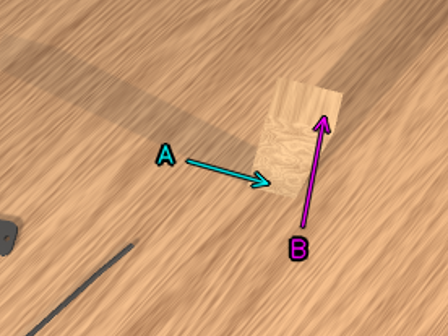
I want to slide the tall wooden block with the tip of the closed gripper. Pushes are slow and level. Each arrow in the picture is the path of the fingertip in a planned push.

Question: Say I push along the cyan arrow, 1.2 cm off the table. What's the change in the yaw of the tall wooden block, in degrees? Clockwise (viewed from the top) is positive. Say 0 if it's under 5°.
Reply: -27

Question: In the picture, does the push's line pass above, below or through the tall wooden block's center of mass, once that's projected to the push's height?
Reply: Below it

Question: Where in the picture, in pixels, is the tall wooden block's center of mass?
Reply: (287, 146)

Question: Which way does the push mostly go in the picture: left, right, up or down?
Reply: right
